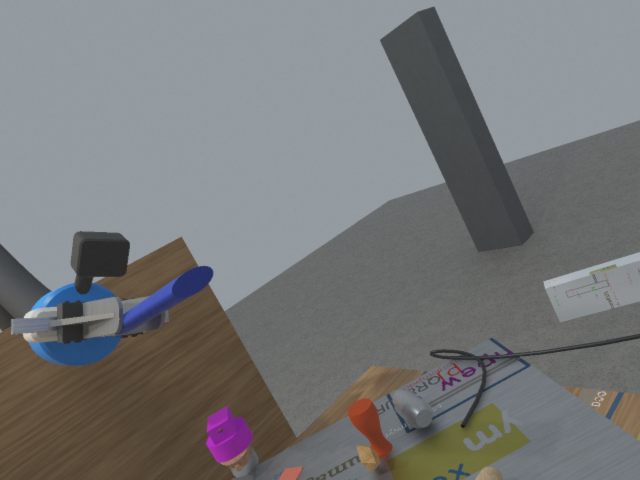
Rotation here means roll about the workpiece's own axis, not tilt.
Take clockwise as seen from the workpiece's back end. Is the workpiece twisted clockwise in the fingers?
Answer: Yes
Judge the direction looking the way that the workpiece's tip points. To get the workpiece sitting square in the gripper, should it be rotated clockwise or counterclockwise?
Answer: Counterclockwise
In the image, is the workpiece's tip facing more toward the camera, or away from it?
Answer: Toward
